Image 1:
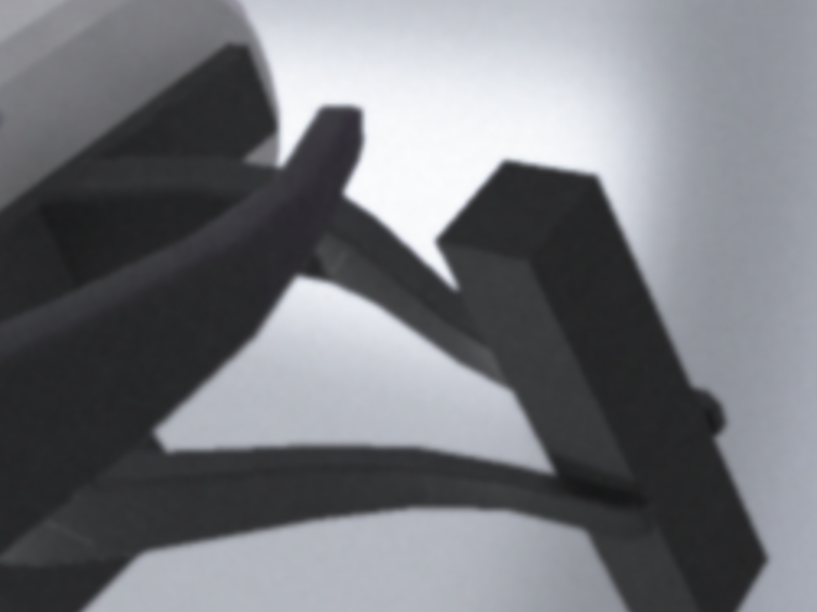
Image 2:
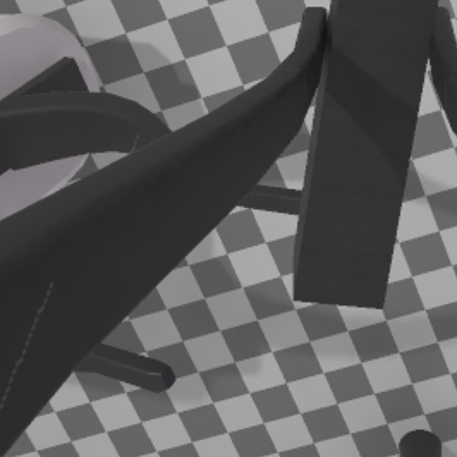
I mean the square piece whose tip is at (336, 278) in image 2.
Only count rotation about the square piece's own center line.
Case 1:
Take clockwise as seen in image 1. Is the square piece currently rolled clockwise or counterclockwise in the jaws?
Clockwise
